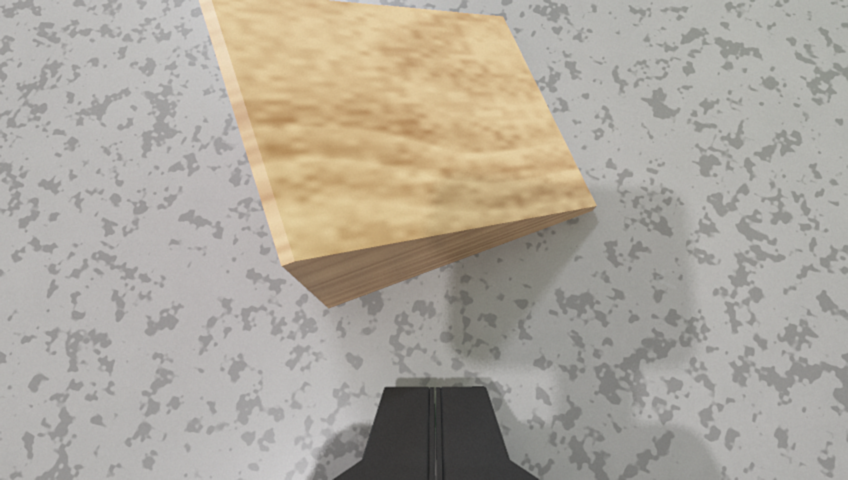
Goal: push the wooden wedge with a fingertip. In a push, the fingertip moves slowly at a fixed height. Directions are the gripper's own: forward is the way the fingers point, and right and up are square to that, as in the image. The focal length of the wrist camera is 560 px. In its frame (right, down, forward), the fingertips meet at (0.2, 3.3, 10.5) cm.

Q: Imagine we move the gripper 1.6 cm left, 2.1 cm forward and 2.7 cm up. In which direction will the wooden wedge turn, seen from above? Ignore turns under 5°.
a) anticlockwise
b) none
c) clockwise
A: c
